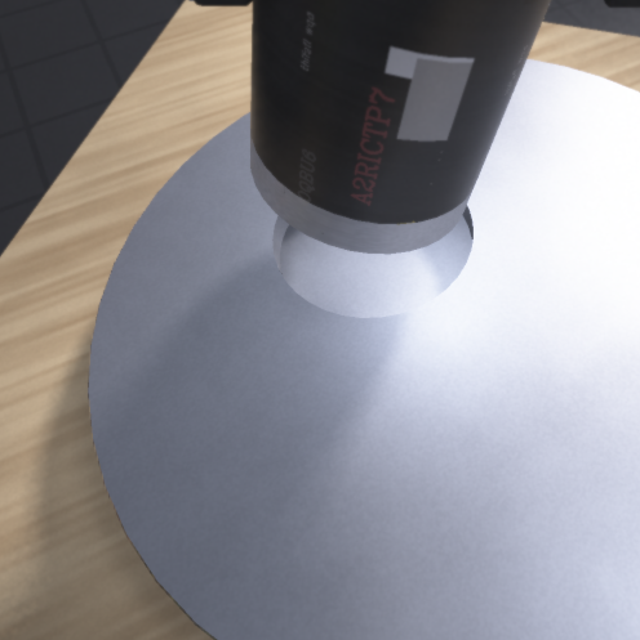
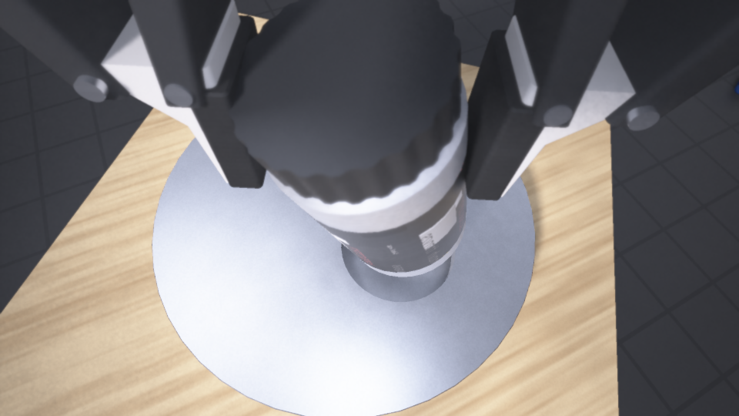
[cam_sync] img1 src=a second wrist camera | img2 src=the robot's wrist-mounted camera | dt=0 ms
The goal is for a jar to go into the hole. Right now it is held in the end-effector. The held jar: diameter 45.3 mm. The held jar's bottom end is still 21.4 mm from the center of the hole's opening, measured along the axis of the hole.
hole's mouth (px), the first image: (373, 230)
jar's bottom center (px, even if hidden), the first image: (362, 178)
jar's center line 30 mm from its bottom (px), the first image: (389, 49)
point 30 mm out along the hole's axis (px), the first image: (358, 139)
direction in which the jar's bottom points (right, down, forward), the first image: [-0.28, 0.56, 0.78]
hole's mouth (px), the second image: (398, 244)
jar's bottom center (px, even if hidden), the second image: (404, 218)
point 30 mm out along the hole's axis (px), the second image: (407, 213)
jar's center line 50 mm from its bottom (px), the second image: (375, 153)
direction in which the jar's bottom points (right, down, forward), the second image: [0.24, 0.35, 0.90]
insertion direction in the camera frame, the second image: [-0.03, 0.46, 0.89]
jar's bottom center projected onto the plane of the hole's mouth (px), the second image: (398, 239)
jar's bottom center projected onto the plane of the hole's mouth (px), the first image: (373, 238)
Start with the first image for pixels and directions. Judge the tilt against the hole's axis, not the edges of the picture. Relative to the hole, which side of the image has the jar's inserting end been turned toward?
Left
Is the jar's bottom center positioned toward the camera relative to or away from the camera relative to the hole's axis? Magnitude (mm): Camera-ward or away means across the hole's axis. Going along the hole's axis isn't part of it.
toward, 2.3 mm
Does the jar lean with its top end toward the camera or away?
away
